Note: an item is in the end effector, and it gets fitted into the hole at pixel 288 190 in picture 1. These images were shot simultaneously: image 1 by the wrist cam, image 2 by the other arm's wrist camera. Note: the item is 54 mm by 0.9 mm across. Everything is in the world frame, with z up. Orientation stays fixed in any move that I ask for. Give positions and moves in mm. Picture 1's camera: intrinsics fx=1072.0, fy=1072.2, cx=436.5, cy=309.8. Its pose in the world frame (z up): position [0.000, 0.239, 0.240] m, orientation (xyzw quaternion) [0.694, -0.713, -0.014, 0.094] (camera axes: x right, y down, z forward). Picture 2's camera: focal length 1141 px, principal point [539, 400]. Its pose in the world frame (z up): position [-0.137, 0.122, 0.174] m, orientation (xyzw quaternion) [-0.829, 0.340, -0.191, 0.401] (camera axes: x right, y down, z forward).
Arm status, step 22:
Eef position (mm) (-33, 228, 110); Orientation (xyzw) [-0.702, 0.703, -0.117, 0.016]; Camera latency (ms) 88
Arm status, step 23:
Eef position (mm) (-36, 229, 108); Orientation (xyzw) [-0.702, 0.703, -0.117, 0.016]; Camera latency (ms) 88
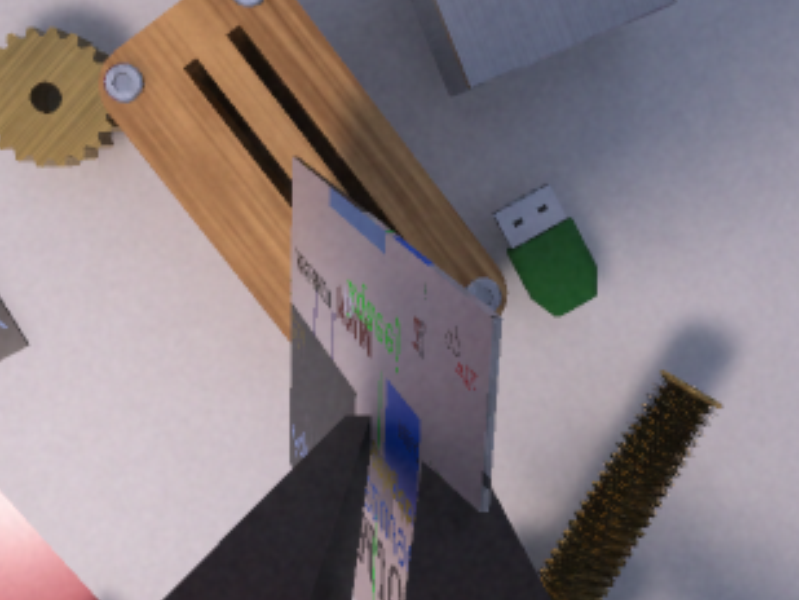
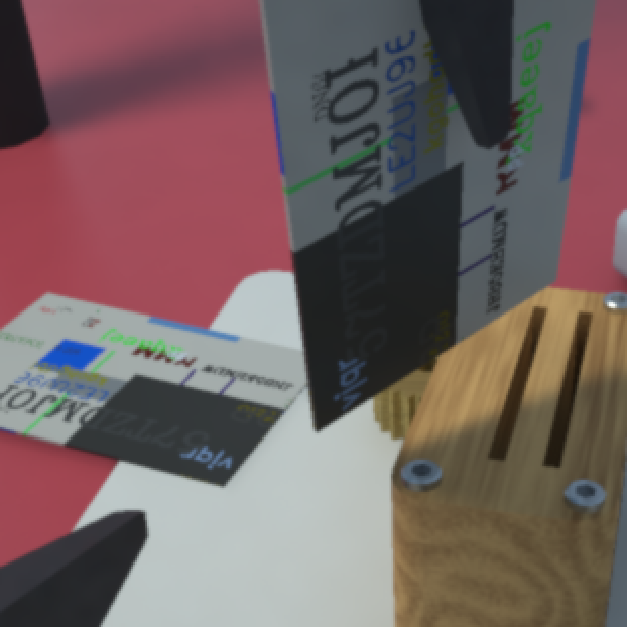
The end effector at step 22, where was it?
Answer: (-33, 228, 110)
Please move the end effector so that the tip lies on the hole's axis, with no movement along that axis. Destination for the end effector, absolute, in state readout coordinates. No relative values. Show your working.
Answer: Now at (-36, 229, 108)
Move by (21, 1, -1)
x: -36 + 21 = -15
y: 229 + 1 = 230
z: 108 - 1 = 107
Answer: (-15, 230, 107)
